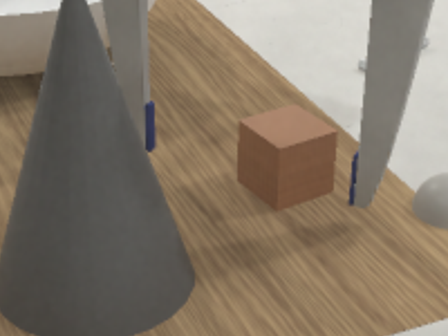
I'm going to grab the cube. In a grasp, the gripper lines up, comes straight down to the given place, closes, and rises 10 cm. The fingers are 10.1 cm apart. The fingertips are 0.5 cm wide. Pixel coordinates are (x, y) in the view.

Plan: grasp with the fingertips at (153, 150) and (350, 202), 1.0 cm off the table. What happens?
A finger catches its edge, and pushes it aside.
